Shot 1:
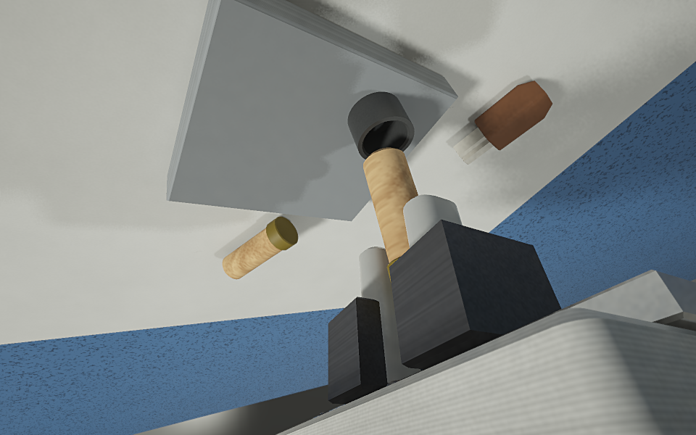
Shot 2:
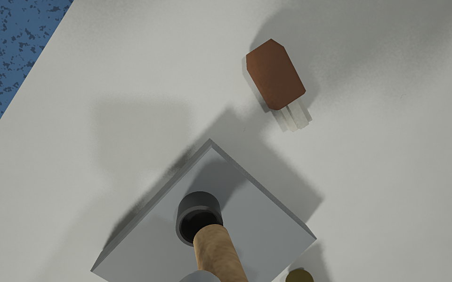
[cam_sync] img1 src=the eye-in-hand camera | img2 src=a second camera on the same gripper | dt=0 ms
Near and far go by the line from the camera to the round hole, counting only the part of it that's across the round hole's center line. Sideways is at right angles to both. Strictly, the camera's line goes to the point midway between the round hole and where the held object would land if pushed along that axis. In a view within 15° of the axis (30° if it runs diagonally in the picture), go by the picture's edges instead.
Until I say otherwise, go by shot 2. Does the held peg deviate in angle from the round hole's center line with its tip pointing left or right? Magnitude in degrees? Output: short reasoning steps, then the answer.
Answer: Tip at (210, 236)
20 mm back along its center line: (222, 276)
If it were straight, that would be at (213, 273)
The difference has a component of 8.4 px right
At about 2.86 px/mm, that's 8.4 / 2.86 = 2.9 mm
Its back end leans asin(2.9 / 20) = 8° that way, so its tip points left
Final answer: 8° left
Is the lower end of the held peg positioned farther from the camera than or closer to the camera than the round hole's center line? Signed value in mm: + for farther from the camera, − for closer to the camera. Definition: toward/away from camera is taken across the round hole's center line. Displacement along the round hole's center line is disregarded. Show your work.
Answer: Shot 2: tip at (210, 236), round hole at (199, 227)
Shot 1: tip at (382, 157), round hole at (386, 140)
Let g be the gap along the axis, d the offset away from shot 2's camera, and s the offset to the right in shot 2
s ≈ 4.4 mm
In shot 2 it looks 4.1 mm out along the axis: 0.57 g + 0.82 d - 0.03 s = 4.1
In shot 1 it looks 4.7 mm out along the axis: 0.74 g - 0.1 d + 0.66 s = 4.7
Solving: g = 2.9 mm, d = 3.2 mm
Final answer: 3.2
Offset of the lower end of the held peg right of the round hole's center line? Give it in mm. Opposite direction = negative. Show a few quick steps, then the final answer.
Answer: Tip at (210, 236), round hole at (199, 227)
Gap along the axis ≈ 2.8 mm
Pushed straight in, it lands at (209, 232)
Its miss has a component of 9.9 px right
Scale that way ≈ 2.27 px/mm
Offset = 9.9 / 2.27 = 4.4 mm
Final answer: 4.4
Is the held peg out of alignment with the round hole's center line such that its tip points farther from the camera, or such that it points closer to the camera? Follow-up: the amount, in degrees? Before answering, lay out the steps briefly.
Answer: Tip at (210, 236)
20 mm back along its center line: (222, 276)
If it were straight, that would be at (213, 273)
The difference has a component of 4.4 px farther from the camera
At about 2.33 px/mm, that's 4.4 / 2.33 = 1.9 mm
Its back end leans asin(1.9 / 20) = 5° that way, so its tip points closer to the camera
Final answer: 5° closer
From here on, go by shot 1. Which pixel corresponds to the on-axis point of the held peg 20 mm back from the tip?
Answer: (397, 206)
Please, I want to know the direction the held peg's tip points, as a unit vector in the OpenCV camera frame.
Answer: [-0.21, -0.89, 0.40]
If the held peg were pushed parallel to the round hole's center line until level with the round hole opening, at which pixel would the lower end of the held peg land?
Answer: (380, 152)
